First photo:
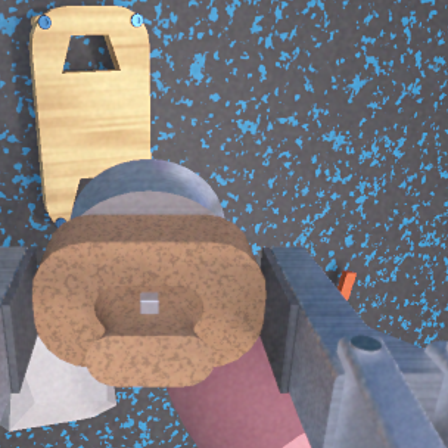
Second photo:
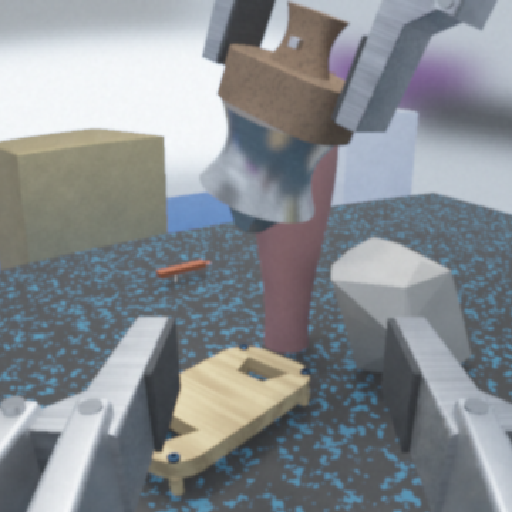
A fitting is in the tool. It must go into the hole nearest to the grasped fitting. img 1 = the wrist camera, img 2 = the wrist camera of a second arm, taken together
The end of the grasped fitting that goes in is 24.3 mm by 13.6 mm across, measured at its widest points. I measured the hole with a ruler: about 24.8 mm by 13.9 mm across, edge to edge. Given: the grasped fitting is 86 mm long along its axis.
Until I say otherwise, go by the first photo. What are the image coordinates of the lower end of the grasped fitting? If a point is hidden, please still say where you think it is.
(147, 212)
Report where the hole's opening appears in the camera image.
(98, 192)
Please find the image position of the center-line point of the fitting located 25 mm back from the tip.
(147, 241)
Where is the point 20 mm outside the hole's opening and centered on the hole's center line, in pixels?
(111, 204)
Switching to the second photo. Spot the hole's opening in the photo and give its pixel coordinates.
(258, 370)
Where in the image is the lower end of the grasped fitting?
(245, 227)
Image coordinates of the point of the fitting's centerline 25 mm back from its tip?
(264, 170)
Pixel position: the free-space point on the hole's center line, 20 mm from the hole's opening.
(259, 331)
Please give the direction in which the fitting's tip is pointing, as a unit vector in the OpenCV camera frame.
[-0.30, 0.74, 0.60]
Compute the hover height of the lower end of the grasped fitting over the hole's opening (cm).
6.95
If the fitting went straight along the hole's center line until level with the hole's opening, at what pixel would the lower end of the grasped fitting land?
(245, 381)
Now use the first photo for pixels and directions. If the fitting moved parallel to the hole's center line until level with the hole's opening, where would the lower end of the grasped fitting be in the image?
(92, 166)
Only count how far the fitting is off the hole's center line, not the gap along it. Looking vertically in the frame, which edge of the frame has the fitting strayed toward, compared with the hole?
The top edge
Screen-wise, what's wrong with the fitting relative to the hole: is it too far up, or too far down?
It's too far up on the screen.
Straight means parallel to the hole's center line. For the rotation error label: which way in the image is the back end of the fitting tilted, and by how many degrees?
Left, 20°
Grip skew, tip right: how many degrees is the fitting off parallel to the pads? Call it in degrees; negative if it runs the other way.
0
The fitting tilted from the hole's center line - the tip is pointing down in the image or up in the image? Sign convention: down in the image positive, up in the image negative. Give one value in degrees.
-2
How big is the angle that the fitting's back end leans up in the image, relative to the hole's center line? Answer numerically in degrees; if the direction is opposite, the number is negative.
-2
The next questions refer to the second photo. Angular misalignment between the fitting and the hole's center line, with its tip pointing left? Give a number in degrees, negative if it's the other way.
16
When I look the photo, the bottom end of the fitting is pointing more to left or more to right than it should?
left
